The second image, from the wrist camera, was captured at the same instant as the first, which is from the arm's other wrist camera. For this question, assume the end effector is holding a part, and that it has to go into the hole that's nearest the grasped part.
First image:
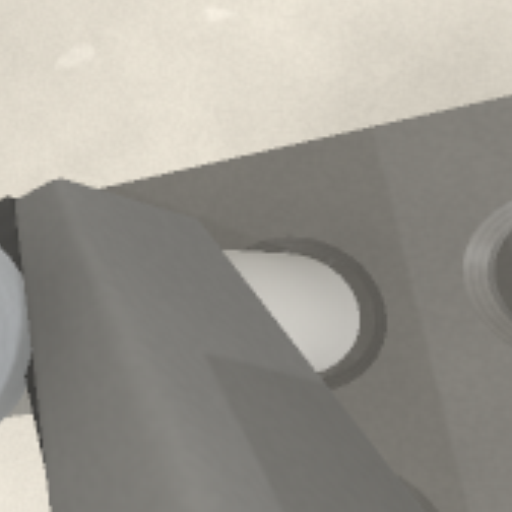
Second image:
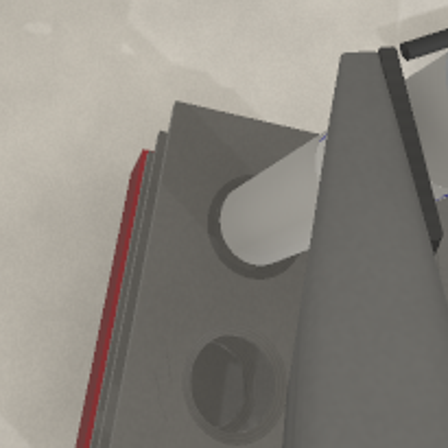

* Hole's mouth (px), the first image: [295, 314]
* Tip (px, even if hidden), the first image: [289, 314]
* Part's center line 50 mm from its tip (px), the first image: [122, 320]
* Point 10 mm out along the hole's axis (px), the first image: [258, 318]
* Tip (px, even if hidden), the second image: [255, 224]
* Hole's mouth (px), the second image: [255, 225]
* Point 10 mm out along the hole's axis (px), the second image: [268, 216]
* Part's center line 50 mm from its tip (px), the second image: [369, 166]
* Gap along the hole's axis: 1 mm
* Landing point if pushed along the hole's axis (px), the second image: [254, 225]
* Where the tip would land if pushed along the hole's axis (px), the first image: [292, 314]

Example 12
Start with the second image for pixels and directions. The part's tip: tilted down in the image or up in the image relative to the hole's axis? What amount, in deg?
Down, 0.3°

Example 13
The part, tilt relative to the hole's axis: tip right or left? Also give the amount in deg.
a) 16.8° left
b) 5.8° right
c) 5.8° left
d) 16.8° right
c
